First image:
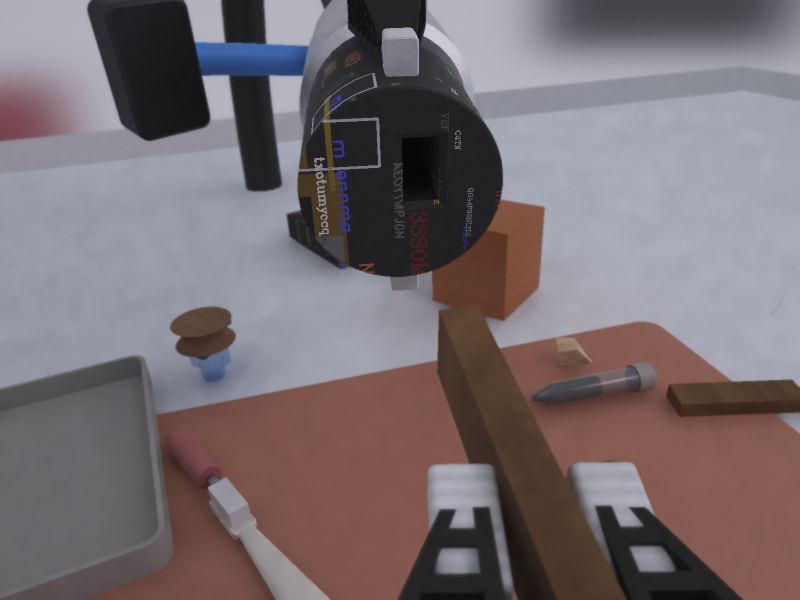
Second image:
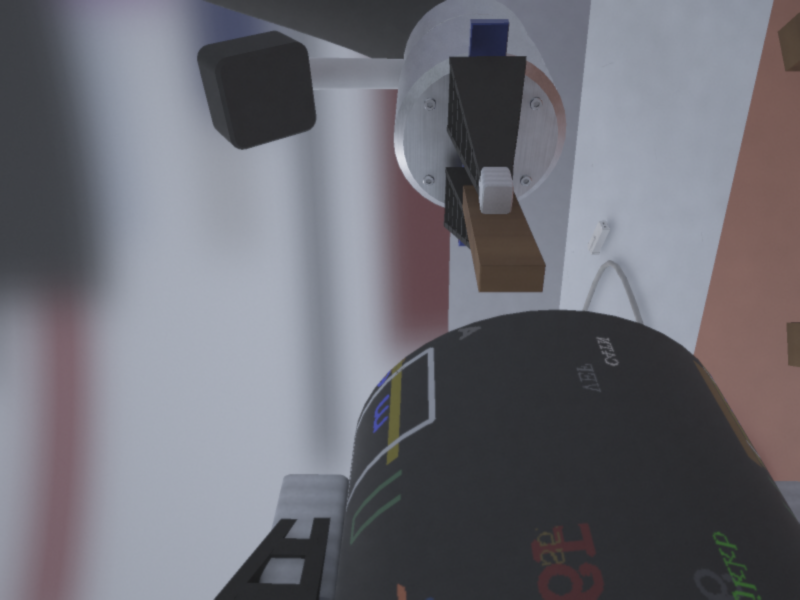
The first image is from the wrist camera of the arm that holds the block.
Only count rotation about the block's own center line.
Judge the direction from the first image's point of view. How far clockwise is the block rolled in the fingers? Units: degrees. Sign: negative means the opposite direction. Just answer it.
0
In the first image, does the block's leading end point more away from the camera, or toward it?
Away
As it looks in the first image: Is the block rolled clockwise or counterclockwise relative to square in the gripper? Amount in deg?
0 deg
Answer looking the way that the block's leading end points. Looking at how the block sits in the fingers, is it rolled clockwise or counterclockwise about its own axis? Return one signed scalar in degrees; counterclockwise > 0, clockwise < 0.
0
